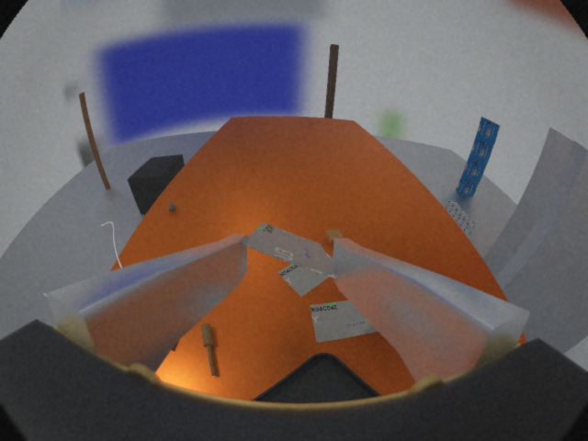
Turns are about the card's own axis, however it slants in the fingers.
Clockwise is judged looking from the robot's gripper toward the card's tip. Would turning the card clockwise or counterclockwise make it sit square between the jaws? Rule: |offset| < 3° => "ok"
Counterclockwise

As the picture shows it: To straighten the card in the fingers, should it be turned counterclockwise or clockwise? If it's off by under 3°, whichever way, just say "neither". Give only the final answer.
Counterclockwise

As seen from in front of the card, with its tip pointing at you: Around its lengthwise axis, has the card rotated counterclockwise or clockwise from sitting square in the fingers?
Counterclockwise
